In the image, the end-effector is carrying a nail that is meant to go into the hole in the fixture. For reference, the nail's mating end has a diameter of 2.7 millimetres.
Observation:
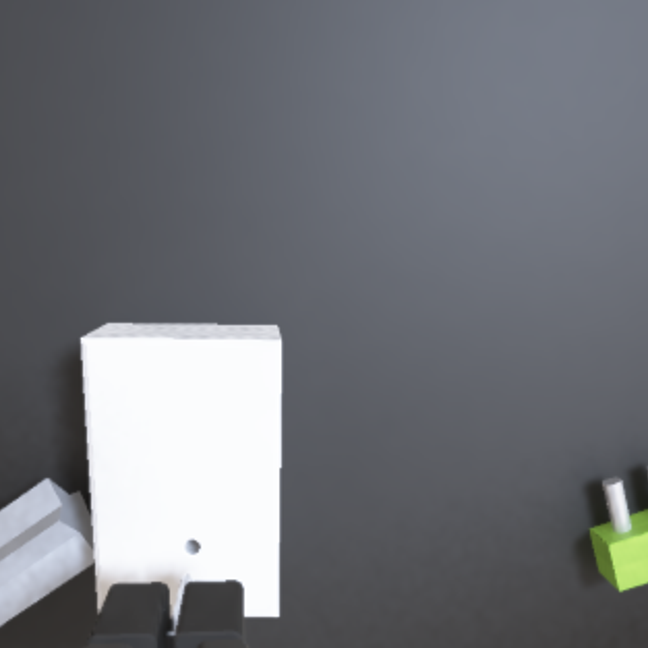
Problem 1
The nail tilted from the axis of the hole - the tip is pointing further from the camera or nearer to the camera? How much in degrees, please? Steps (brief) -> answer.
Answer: If it were straight, the nail would be seen about 23° from end-on
It's seen about 24° from end-on
Its rear end leans 24 - 23 = 1° further from the camera, so its tip points nearer to the camera
Answer: Nearer, 1°

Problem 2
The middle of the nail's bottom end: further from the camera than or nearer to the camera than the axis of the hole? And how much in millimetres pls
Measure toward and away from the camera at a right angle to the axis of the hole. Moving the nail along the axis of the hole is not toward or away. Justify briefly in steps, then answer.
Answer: Tip at (188, 574), hole at (192, 547)
Gap along the axis ≈ 9.3 mm
Pushed straight in, it lands at (191, 558)
Its miss has a component of 10.0 px further from the camera
Scale that way ≈ 4.12 px/mm
Offset = 10.0 / 4.12 = 2.4 mm
Answer: Further, 2.4 mm
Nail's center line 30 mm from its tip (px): (174, 639)
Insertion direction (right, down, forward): [-0.04, -0.31, 0.95]
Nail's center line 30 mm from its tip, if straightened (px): (175, 639)
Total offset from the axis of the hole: 2.5 mm
